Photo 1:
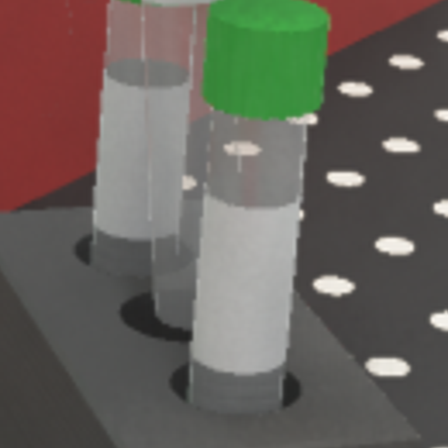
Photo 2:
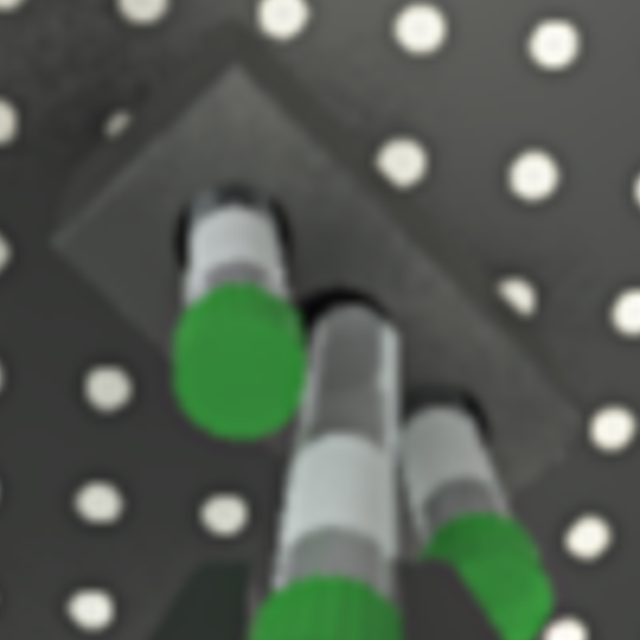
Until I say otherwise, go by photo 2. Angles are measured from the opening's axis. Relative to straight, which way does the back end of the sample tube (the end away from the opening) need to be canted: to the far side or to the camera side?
Far side
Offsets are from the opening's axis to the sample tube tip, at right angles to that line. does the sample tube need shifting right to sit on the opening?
no
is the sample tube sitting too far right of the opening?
yes
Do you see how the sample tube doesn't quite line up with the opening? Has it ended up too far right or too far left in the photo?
It's ended up too far right.
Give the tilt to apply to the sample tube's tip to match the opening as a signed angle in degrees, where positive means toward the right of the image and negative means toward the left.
-7°
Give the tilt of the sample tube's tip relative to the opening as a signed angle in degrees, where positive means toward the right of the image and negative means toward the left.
+7°
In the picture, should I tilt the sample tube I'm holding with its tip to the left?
Yes
